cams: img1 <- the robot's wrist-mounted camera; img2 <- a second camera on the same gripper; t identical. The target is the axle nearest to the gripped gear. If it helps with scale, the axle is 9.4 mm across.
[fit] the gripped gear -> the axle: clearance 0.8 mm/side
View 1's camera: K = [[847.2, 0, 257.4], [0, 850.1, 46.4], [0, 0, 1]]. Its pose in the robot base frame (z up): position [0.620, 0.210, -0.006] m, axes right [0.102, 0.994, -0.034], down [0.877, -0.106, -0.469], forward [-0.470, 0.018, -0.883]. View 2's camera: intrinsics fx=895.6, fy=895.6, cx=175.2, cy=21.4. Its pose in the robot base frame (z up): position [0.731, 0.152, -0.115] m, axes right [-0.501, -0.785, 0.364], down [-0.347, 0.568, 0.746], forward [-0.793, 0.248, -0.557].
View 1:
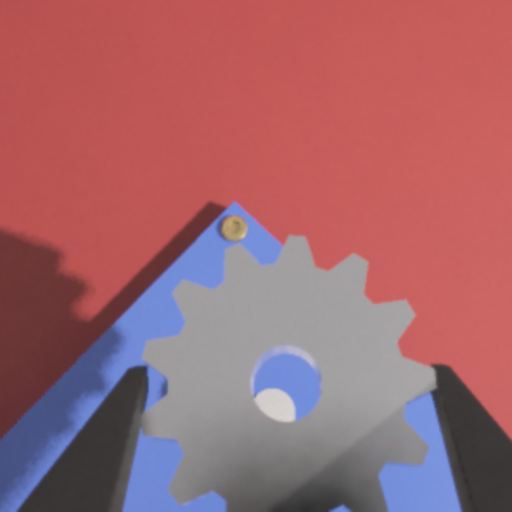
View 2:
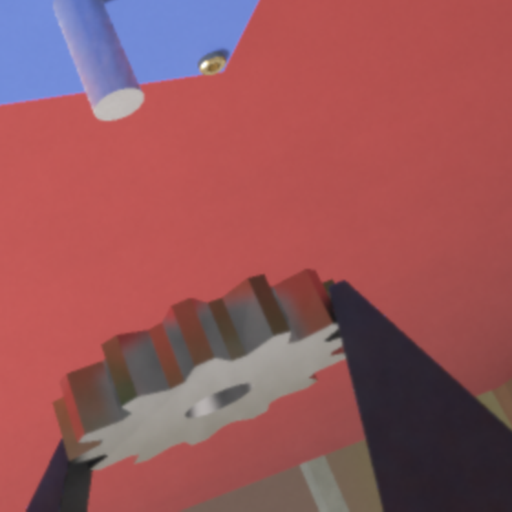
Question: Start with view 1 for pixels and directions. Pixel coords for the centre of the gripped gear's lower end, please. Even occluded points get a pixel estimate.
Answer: [286, 388]
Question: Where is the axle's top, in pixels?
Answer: [272, 412]
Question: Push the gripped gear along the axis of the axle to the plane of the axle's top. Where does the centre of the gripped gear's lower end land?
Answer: [287, 413]
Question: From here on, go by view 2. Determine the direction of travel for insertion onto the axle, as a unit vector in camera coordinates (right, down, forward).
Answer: [-0.36, -0.75, 0.56]
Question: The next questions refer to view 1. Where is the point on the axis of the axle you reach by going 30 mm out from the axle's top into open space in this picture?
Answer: [269, 397]
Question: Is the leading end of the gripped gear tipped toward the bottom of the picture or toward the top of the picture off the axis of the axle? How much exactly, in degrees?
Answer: 0°
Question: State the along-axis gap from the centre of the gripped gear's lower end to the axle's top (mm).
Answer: 44
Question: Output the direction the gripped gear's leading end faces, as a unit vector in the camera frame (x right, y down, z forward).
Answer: [0.03, 0.47, 0.88]
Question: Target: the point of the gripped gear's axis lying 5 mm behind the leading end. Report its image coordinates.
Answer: [286, 385]
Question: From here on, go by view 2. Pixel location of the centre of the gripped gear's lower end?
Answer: [197, 346]
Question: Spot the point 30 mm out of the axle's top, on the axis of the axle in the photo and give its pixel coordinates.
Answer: [181, 255]
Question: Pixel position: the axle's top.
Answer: [119, 104]
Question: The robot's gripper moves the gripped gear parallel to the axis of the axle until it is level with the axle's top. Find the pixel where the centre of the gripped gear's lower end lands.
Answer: [104, 113]
